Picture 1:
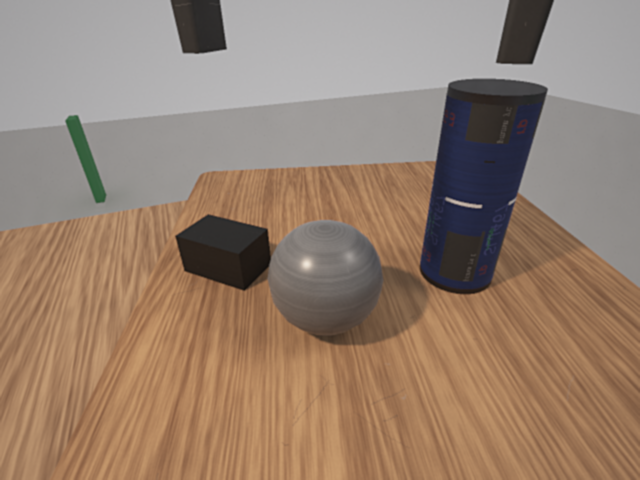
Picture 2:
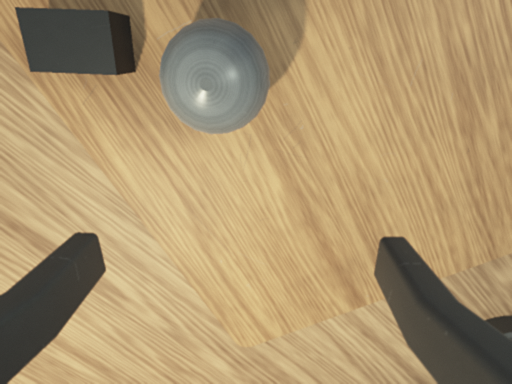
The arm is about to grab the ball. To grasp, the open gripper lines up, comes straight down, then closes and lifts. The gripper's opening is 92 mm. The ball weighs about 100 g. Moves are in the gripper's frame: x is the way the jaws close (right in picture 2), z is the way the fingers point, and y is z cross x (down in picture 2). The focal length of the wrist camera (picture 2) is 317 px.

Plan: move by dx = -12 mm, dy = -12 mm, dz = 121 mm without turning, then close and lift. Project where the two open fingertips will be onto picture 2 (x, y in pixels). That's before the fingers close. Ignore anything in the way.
(167, 134) and (304, 134)

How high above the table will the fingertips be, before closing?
41 mm

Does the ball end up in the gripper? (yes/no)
no

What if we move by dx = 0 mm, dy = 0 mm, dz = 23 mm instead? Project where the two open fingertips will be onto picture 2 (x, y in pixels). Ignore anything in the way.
(129, 221) and (358, 223)

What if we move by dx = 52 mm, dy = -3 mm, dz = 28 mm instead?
(258, 208) and (489, 211)

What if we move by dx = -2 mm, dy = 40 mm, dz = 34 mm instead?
(147, 281) and (337, 285)

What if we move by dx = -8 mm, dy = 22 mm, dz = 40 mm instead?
(135, 243) and (326, 246)

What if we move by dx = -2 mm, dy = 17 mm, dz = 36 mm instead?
(142, 237) and (341, 240)

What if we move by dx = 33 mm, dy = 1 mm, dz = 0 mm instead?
(199, 257) and (478, 261)

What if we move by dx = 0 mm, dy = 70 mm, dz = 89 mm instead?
(185, 262) and (320, 264)
